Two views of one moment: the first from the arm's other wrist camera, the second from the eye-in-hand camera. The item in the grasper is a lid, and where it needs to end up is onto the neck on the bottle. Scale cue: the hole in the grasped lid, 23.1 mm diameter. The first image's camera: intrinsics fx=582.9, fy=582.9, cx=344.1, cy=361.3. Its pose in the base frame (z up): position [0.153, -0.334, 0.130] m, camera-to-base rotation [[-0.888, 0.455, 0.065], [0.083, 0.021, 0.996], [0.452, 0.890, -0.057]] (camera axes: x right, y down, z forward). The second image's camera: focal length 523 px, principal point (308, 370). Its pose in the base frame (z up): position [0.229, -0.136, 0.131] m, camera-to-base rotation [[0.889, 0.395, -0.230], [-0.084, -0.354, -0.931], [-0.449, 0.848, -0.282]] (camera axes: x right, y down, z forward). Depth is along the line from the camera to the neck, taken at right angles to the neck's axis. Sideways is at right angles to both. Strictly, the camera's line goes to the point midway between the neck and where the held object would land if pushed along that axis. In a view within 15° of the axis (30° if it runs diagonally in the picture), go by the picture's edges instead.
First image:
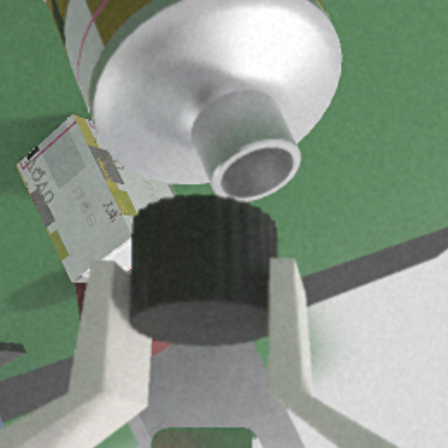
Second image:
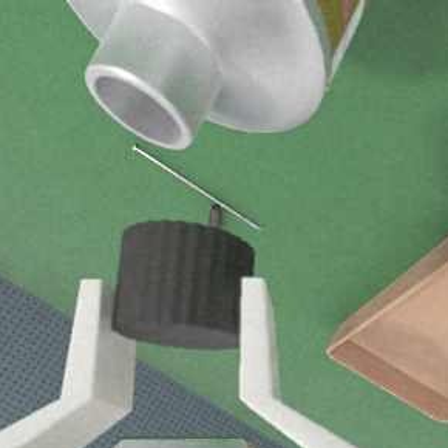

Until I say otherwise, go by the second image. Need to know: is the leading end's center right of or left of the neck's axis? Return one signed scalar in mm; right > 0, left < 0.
19.4
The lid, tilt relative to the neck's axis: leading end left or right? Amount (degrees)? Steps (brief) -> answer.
Leading end at (190, 247)
10 mm back along its center line: (185, 294)
If it were straight, that would be at (169, 290)
The difference has a component of 15.7 px right
At about 5.06 px/mm, that's 15.7 / 5.06 = 3.1 mm
Its tail end leans asin(3.1 / 10) = 18° that way, so its leading end points left
So: 18 degrees left
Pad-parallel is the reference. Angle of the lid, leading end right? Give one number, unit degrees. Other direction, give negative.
4
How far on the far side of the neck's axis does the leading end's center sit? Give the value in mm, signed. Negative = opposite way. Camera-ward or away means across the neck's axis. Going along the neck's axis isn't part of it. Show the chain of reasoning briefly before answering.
The second image: leading end at (190, 247), neck at (139, 112)
The first image: leading end at (206, 230), neck at (257, 173)
Let g be the gap along the axis, d the offset away from the second image's camera, and s the offset to the right in the second image
s ≈ 19.4 mm
In the second image it looks 16.6 mm out along the axis: 0.92 g + 0.39 d - 0.04 s = 16.6
In the first image it looks 5.5 mm out along the axis: 0.85 g - 0.45 d - 0.27 s = 5.5
Solving: g = 16.1 mm, d = 6.6 mm
So: 6.6
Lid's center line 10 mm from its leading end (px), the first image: (207, 279)
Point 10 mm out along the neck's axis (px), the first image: (274, 211)
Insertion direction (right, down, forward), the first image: [-0.40, -0.89, 0.21]
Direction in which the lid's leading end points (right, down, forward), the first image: [-0.07, -0.97, 0.24]
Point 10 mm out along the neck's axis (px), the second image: (115, 158)
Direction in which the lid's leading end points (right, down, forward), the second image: [0.06, -0.99, 0.14]
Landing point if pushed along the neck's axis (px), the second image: (223, 180)
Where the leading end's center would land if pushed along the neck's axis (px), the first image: (177, 161)
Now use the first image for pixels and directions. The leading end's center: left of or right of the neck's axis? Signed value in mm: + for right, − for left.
-14.3
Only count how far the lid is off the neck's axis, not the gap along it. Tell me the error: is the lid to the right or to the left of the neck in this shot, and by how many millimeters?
To the left, 14.3 millimeters
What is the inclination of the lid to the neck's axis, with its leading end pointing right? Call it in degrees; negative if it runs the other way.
20
